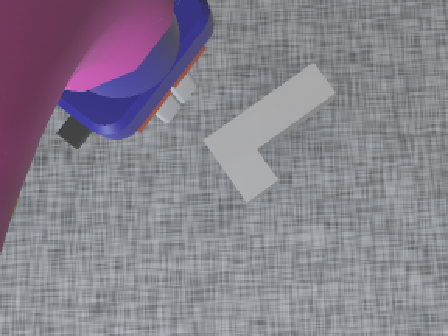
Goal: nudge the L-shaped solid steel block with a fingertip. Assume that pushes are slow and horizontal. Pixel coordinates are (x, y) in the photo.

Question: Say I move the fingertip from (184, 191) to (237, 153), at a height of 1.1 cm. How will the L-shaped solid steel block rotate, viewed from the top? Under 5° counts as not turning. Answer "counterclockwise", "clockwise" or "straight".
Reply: straight
